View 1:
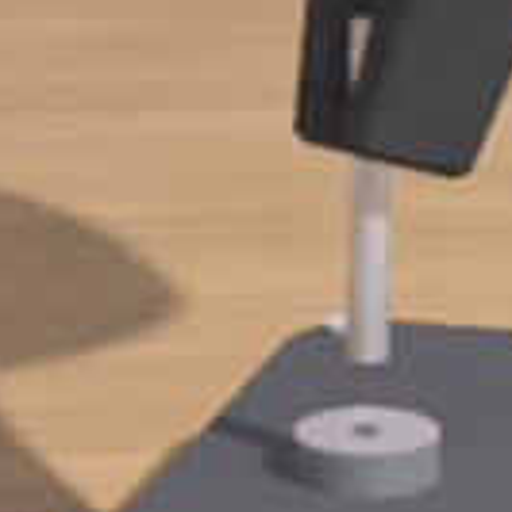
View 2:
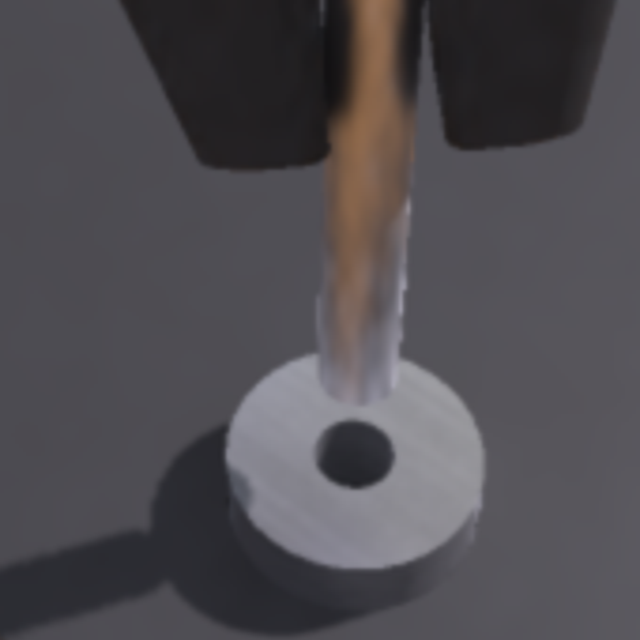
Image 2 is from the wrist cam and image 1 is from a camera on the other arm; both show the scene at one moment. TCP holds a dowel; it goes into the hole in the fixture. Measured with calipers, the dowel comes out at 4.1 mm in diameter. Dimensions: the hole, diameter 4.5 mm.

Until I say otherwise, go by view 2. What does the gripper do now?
It's lined up and straight, so push it straight in.
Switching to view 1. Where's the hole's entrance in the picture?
(366,430)
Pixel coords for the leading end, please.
(367,356)
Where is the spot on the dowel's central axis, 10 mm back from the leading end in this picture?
(369,257)
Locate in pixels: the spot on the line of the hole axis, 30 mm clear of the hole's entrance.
(370,132)
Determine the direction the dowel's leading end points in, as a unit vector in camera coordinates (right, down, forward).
[0.01, 0.93, 0.37]
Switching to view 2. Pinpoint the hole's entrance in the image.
(354,453)
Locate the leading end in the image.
(357,373)
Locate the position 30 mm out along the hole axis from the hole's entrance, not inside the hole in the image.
(369,67)
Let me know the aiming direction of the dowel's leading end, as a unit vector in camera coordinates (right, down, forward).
[0.07, 0.70, 0.71]
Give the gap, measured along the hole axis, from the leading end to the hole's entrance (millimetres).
8
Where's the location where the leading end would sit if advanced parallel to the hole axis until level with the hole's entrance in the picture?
(354,454)
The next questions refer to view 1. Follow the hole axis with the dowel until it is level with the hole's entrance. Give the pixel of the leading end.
(366,430)
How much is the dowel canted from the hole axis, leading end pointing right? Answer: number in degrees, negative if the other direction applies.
-0.4
